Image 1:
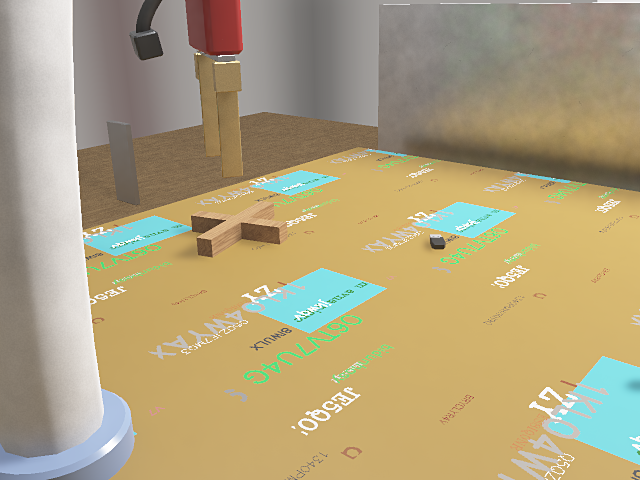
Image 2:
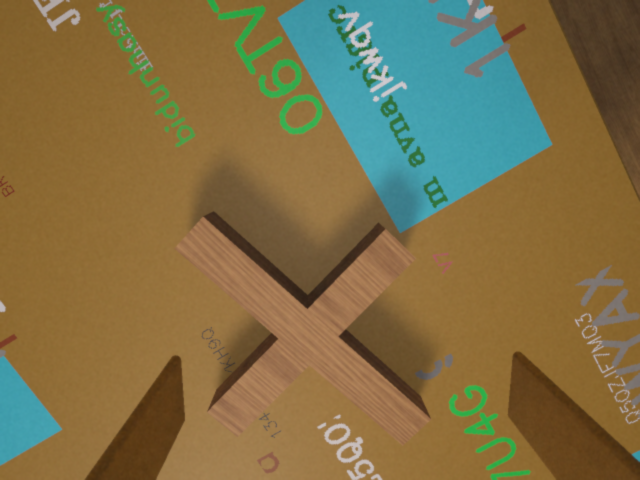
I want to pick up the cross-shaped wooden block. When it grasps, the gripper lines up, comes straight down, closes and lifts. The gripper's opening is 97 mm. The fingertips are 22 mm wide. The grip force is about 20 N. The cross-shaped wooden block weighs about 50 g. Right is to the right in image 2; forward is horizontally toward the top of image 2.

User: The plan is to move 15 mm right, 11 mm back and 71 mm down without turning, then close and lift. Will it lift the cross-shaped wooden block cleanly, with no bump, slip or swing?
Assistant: No
